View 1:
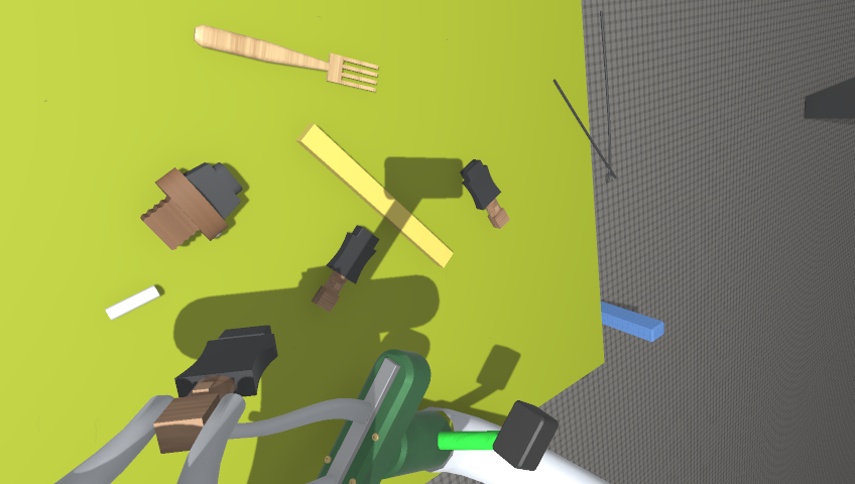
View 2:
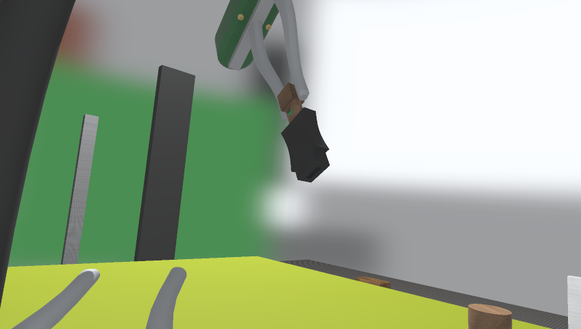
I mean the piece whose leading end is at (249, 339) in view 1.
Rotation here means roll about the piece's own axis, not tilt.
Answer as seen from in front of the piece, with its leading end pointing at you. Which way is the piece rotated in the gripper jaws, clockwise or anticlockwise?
clockwise
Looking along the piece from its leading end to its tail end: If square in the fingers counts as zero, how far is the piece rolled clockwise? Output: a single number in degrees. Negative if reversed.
6
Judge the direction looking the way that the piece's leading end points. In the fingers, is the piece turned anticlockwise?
yes
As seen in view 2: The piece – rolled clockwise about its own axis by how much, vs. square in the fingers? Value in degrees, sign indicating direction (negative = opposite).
6
